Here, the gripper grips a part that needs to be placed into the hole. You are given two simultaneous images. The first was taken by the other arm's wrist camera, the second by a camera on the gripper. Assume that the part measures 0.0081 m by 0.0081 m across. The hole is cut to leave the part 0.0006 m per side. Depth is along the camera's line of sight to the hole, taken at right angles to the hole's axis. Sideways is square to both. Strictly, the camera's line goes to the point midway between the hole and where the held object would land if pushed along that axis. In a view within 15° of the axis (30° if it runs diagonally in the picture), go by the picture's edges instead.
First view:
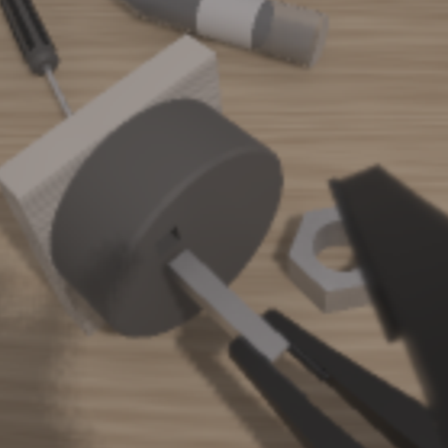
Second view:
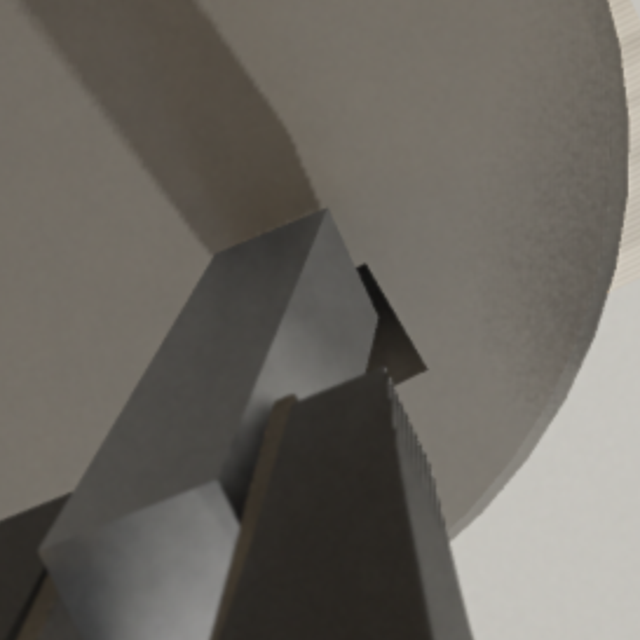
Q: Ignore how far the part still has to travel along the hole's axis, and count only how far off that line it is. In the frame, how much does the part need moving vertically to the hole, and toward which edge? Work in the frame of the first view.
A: 2.7 mm, toward the top edge
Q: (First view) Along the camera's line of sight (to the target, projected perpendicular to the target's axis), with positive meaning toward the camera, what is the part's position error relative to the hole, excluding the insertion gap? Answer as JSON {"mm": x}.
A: {"mm": -6.4}
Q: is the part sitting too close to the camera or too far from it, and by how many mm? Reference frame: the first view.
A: too far from the camera, 6.4 mm
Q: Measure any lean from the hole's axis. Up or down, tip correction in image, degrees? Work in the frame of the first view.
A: Down 2.6°
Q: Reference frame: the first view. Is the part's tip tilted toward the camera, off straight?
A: Yes.
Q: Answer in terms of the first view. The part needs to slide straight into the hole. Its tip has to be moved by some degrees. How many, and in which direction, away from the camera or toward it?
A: 9.2 degrees, away from the camera.
